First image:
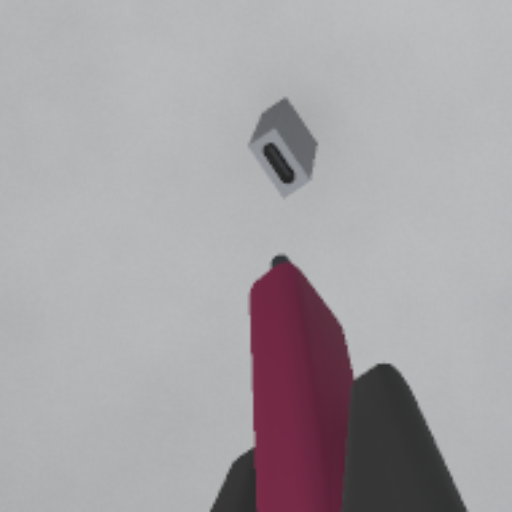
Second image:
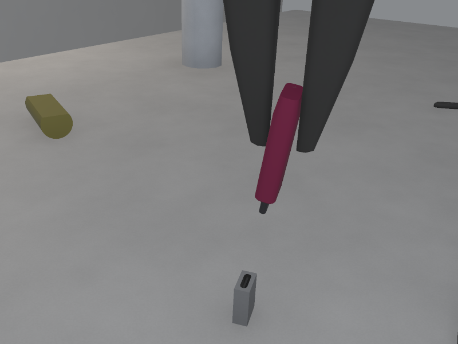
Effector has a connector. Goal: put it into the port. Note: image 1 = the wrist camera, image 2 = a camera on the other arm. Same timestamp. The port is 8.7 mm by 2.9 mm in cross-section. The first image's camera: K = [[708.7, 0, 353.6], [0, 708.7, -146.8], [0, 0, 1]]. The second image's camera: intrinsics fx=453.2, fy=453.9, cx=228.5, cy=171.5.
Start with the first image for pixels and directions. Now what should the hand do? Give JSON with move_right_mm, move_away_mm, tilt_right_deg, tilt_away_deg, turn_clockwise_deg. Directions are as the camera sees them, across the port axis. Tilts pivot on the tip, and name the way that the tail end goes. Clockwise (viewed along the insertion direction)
{"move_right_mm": -6.4, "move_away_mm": 1.9, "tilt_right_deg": -11, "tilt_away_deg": 2, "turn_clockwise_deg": 0}
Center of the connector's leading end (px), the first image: (292, 278)
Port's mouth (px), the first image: (279, 163)
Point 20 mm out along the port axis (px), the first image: (262, 217)
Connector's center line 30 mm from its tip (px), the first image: (318, 470)
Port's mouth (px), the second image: (245, 280)
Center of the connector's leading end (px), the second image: (264, 207)
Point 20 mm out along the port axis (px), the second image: (248, 238)
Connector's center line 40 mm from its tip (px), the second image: (289, 105)
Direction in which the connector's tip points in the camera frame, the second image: [-0.14, 0.80, 0.58]
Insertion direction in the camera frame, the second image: [-0.04, 0.90, 0.44]
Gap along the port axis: 37.0 mm
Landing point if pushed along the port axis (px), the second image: (257, 289)
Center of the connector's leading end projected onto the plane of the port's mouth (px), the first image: (314, 162)
